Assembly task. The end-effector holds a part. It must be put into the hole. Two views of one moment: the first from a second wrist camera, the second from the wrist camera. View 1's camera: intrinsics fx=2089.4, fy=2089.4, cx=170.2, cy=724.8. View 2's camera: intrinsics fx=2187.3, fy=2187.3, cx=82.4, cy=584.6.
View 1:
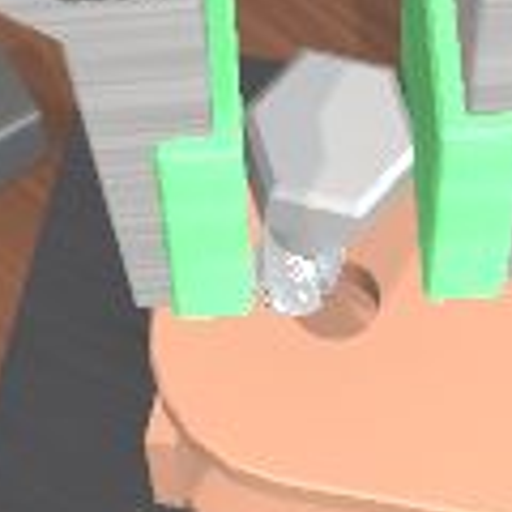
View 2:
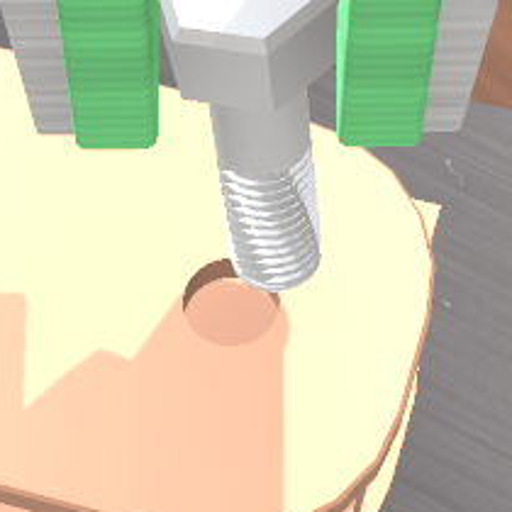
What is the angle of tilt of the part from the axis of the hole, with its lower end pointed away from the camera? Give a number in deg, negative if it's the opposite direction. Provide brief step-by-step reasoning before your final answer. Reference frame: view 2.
If it were straight, the part would be seen about 27° from end-on
It's seen about 38° from end-on
Its rear end leans 38 - 27 = 11° away from the camera, so its lower end points towards the camera
Answer: -11

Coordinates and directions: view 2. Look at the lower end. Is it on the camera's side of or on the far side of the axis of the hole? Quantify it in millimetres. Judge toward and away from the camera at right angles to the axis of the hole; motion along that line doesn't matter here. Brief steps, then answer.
View 2: lower end at (276, 257), hole at (231, 301)
View 1: lower end at (293, 276), hole at (335, 299)
Let g be the gap along the axis, d the offset away from view 2's camera, and s the offset to the right in view 2
s ≈ 4.0 mm
In view 2 it looks 3.7 mm out along the axis: 0.43 g + 0.9 d - 0.02 s = 3.7
In view 1 it looks 2.1 mm out along the axis: 0.5 g - 0.86 d - 0.06 s = 2.1
Solving: g = 6.5 mm, d = 1.1 mm
Answer: far side, 1.1 mm

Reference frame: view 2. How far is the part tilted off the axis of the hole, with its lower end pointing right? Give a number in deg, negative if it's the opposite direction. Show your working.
Lower end at (276, 257)
30 mm back along its center line: (246, 8)
If it were straight, that would be at (283, 71)
The difference has a component of 37.2 px left
At about 13.61 px/mm, that's 37.2 / 13.61 = 2.7 mm
Its rear end leans asin(2.7 / 30) = 5° that way, so its lower end points right
Answer: 5
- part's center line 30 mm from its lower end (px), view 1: (327, 144)
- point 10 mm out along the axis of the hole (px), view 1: (335, 243)
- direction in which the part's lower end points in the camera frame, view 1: [-0.03, 0.13, 0.99]
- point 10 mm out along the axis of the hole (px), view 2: (230, 250)
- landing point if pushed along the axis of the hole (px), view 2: (275, 291)
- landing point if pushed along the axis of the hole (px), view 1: (294, 312)

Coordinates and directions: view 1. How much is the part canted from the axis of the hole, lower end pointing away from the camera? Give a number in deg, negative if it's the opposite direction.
11
